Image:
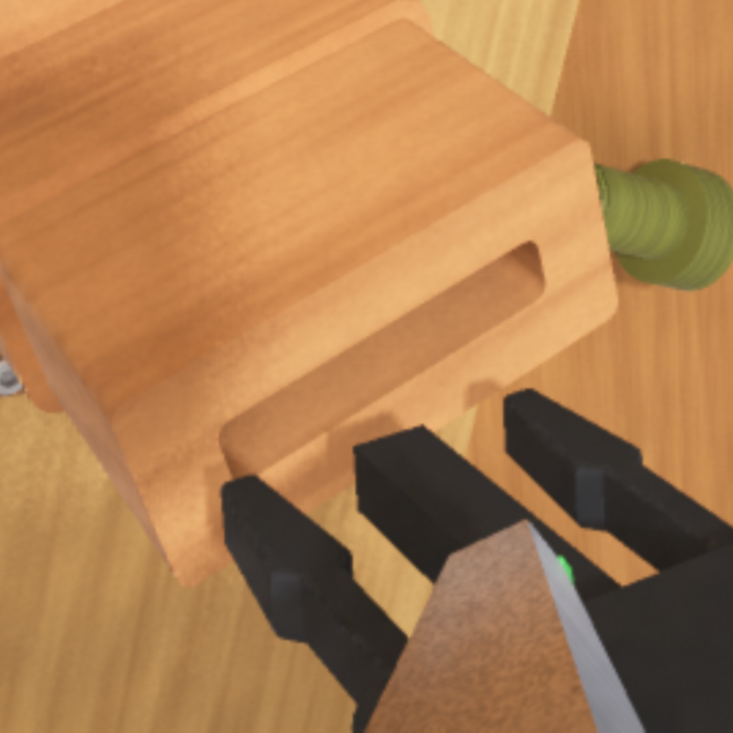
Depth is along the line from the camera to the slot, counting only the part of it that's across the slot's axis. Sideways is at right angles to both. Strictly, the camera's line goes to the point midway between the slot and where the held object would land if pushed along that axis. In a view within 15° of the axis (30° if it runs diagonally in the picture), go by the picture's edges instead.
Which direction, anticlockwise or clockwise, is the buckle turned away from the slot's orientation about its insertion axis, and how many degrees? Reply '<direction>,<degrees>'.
clockwise,17
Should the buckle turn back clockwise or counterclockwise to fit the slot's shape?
counterclockwise
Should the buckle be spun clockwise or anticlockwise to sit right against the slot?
anticlockwise
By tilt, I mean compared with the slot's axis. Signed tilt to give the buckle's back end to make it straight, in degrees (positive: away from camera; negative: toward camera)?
+12°
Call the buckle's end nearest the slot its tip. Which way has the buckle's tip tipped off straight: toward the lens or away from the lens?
Away from the lens, by 12°.
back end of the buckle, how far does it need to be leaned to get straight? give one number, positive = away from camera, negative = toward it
+12°
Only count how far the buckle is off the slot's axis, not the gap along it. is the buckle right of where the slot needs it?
no
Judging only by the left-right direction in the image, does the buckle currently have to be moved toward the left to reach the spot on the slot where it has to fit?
No
